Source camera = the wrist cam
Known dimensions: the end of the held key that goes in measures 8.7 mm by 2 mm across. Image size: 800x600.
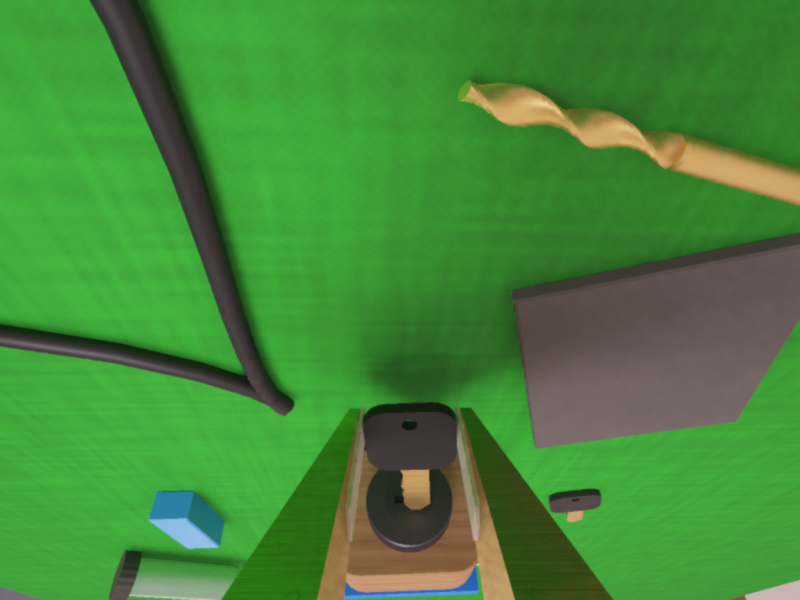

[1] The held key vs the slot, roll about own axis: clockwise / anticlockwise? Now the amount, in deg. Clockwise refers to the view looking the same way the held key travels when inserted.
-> 2° clockwise

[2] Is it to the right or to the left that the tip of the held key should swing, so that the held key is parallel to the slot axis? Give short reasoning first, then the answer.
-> Tip at (415, 506)
30 mm back along its center line: (411, 443)
If it were straight, that would be at (416, 468)
The difference has a component of 6.1 px to the left
At about 3.93 px/mm, that's 6.1 / 3.93 = 1.6 mm
Its rear end leans asin(1.6 / 30) = 3° that way, so its tip points to the right
Answer: left

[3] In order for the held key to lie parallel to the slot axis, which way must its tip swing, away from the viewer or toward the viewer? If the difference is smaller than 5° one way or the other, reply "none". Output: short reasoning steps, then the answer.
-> Tip at (415, 506)
30 mm back along its center line: (411, 443)
If it were straight, that would be at (416, 468)
The difference has a component of 26.8 px away from the viewer
At about 3.84 px/mm, that's 26.8 / 3.84 = 7.0 mm
Its rear end leans asin(7.0 / 30) = 13° that way, so its tip points toward the viewer
Answer: away

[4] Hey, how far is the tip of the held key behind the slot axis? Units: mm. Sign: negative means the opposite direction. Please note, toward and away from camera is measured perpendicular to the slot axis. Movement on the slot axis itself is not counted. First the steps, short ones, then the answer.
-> Tip at (415, 506), slot at (409, 498)
Gap along the axis ≈ 2.0 mm
Pushed straight in, it lands at (415, 508)
Its miss has a component of 9.3 px toward the viewer
Scale that way ≈ 3.44 px/mm
Offset = 9.3 / 3.44 = 2.7 mm
Answer: -2.7
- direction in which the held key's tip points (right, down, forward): [0.06, 0.81, 0.59]
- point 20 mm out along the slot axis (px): (409, 475)
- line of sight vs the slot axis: 17°
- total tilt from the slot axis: 14°
